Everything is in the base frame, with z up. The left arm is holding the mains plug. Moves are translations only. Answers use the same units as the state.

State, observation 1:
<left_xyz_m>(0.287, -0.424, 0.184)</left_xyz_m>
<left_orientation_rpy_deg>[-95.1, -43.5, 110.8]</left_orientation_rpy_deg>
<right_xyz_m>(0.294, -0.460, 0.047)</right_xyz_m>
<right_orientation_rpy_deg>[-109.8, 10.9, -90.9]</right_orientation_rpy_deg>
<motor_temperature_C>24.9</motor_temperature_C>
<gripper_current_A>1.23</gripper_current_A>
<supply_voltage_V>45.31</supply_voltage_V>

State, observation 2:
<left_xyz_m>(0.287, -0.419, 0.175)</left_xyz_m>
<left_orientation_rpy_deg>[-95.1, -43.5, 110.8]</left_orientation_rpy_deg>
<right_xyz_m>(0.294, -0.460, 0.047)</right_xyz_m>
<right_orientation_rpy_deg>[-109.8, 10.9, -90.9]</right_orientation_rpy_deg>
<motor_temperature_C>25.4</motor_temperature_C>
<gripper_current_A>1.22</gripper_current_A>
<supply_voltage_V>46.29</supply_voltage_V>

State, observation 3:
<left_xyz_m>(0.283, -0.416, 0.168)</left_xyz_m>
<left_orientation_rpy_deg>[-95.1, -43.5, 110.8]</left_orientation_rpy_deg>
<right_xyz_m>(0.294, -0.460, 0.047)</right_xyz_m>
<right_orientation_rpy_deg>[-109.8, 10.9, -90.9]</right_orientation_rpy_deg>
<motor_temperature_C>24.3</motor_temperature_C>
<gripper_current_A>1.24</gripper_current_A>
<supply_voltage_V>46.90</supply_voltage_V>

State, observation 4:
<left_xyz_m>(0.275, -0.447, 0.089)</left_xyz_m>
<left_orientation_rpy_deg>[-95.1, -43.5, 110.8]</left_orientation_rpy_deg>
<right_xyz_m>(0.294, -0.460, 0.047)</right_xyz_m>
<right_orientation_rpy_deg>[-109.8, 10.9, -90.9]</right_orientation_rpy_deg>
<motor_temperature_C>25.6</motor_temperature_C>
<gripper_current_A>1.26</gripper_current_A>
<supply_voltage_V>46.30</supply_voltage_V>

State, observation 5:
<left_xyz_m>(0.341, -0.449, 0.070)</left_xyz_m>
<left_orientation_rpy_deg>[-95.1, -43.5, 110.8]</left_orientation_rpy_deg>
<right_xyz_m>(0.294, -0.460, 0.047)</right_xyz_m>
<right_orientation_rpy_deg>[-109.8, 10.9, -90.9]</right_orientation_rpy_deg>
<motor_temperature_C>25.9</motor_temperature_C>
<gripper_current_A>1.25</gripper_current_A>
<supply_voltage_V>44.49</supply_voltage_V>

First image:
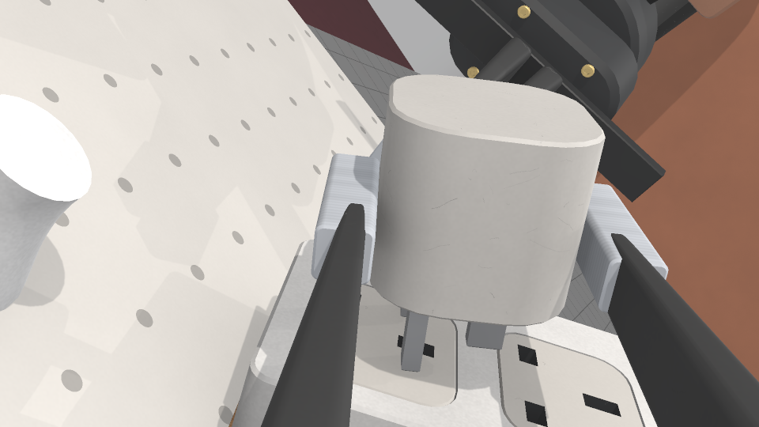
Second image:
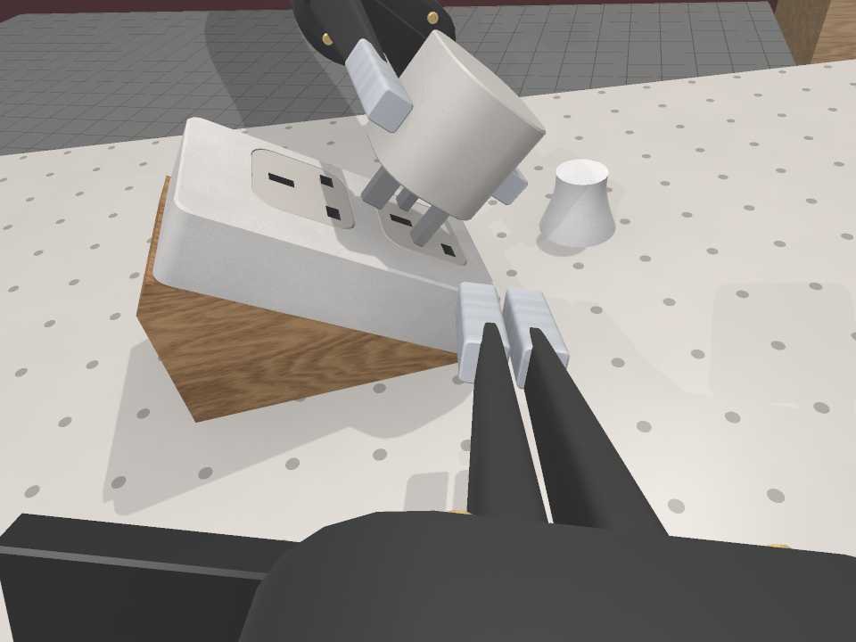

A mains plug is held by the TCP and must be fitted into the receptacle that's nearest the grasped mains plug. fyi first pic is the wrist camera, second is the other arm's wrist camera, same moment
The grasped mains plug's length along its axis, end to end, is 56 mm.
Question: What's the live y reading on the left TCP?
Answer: -0.449 m
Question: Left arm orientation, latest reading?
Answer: [-95.1, -43.5, 110.8]
